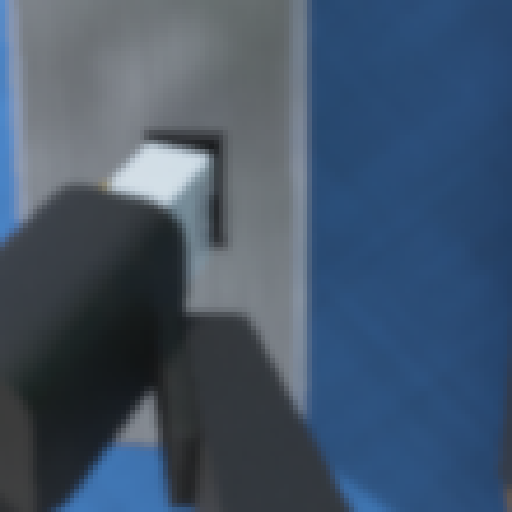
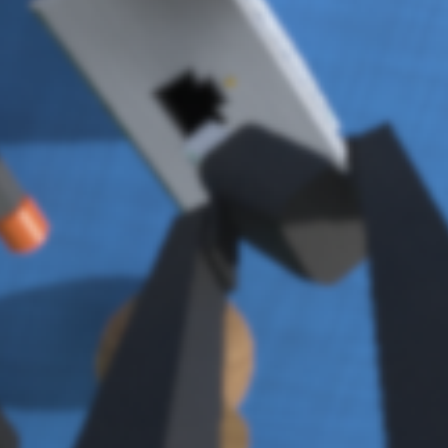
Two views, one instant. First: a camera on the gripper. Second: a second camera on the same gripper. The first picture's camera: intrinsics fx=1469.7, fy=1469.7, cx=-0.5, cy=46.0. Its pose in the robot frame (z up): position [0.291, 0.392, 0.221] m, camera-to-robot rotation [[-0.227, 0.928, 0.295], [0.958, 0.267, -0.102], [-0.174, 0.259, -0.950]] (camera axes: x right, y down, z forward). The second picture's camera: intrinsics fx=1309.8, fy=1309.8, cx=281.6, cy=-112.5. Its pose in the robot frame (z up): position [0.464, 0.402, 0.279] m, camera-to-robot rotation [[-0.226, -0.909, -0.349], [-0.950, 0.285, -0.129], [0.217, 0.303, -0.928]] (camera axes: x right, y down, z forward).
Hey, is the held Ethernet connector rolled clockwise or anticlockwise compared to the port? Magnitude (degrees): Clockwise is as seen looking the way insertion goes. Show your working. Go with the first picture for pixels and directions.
Across its tip, its midline runs from [140, 192] to [221, 209]
Matched to the port, that would run from [140, 194] to [221, 207]
So it's rolled about 3° clockwise
=> 3° clockwise
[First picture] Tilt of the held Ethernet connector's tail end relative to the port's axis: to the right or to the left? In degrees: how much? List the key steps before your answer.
Tip at [180, 200]
30 mm back along its center line: [44, 354]
If it were straight, that would be at [159, 333]
The difference has a component of 111.4 px to the left
At about 12.14 px/mm, that's 111.4 / 12.14 = 9.2 mm
Its tail end leans asin(9.2 / 30) = 18° that way, so its tip points to the right
=> 18° left
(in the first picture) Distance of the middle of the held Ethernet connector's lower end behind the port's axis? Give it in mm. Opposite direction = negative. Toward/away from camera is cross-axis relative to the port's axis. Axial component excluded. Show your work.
The first picture: tip at [180, 200], port at [186, 190]
The second picture: tip at [212, 160], port at [189, 107]
Let g be the gap along the axis, d the offset away from the first picture's camera, and s the offset to the right in the first picture
s ≈ -0.4 mm
In the first picture it looks 1.1 mm out along the axis: 0.36 g + 0.93 d = 1.1
In the second picture it looks 9.9 mm out along the axis: 0.48 g - 0.87 d + 0.08 s = 9.9
Solving: g = 13.4 mm, d = -4.0 mm
=> -4.0
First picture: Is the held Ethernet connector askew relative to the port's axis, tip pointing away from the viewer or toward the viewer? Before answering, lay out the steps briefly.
Tip at [180, 200]
30 mm back along its center line: [44, 354]
If it were straight, that would be at [159, 333]
The difference has a component of 52.1 px away from the viewer
At about 10.95 px/mm, that's 52.1 / 10.95 = 4.8 mm
Its tail end leans asin(4.8 / 30) = 9° that way, so its tip points toward the viewer
=> toward
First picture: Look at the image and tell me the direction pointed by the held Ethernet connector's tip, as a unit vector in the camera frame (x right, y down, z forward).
[0.48, -0.35, 0.81]
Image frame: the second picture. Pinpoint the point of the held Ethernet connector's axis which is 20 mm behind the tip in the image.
[260, 187]
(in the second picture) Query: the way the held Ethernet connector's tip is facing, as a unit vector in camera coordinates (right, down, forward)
[-0.43, -0.03, 0.90]
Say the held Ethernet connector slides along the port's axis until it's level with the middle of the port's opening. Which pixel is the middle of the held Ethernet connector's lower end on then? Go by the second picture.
[200, 123]
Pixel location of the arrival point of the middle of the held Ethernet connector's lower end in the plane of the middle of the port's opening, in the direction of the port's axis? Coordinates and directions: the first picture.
[187, 156]
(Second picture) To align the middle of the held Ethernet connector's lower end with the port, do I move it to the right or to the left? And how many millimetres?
0.8 mm left
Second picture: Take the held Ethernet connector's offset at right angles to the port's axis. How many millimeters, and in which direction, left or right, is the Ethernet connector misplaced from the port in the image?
0.8 mm, right
